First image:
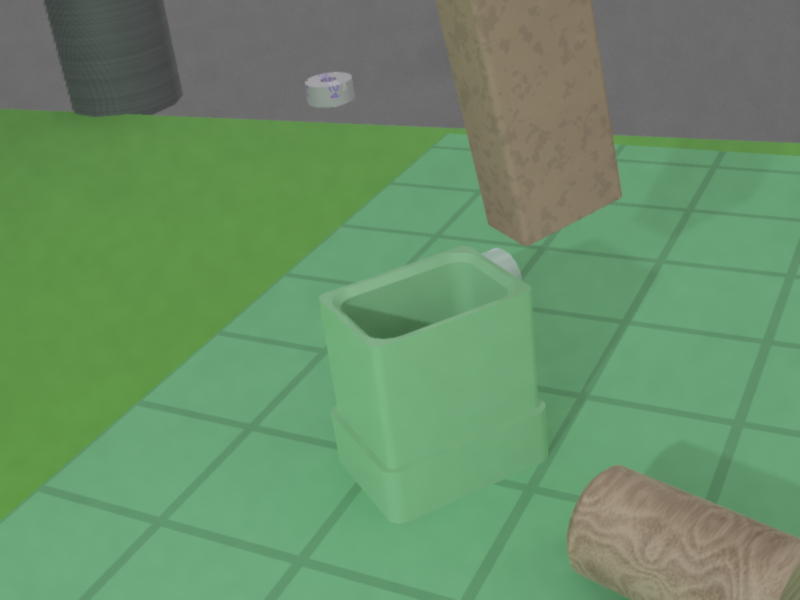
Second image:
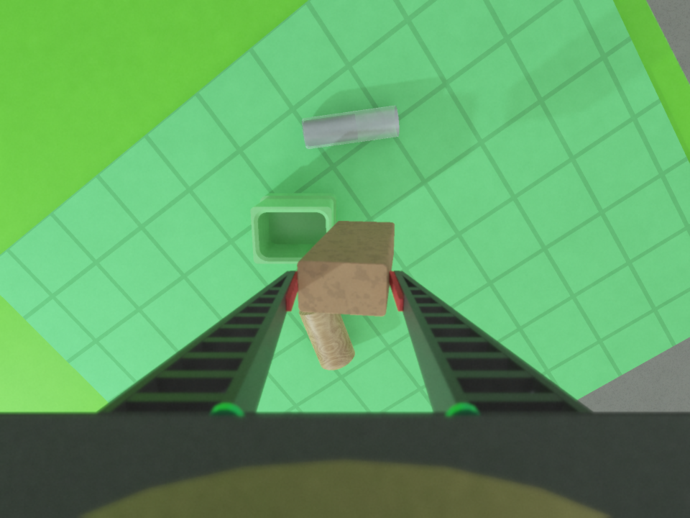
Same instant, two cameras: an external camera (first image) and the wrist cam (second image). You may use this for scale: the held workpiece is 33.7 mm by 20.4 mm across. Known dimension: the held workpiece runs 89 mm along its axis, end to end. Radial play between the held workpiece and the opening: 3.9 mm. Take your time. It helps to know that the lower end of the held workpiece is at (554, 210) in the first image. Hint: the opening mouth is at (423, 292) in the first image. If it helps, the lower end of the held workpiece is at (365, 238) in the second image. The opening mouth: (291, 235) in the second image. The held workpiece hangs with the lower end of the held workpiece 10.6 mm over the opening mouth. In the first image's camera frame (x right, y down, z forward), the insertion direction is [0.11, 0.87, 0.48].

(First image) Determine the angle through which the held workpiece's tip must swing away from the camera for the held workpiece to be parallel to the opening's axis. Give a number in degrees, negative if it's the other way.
-4
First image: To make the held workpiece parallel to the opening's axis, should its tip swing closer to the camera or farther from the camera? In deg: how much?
Closer, 4°
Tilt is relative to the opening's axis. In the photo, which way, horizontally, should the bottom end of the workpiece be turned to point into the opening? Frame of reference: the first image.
Left
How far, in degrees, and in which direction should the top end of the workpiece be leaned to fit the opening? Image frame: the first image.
8° to the right
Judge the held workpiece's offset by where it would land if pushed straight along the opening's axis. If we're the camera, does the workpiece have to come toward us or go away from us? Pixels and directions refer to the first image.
toward us
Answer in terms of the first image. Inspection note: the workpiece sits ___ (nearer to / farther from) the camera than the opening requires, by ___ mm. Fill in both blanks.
Farther from, 22.7 mm
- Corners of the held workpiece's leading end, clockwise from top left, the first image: (485, 224), (580, 176), (625, 196), (526, 248)
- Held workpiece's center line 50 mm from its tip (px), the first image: (521, 42)
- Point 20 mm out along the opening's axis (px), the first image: (415, 226)
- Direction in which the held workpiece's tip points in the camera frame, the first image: [0.25, 0.82, 0.52]
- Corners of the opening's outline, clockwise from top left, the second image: (256, 212), (325, 212), (326, 258), (259, 258)
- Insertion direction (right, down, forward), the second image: [0.00, -0.27, 0.96]
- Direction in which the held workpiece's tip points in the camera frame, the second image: [0.15, -0.26, 0.95]
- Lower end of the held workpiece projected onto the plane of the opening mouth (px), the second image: (364, 234)
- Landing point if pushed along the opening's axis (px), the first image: (556, 244)
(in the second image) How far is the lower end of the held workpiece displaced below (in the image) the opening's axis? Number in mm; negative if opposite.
-0.6
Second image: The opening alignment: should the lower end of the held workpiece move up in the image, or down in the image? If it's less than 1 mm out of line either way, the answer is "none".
none
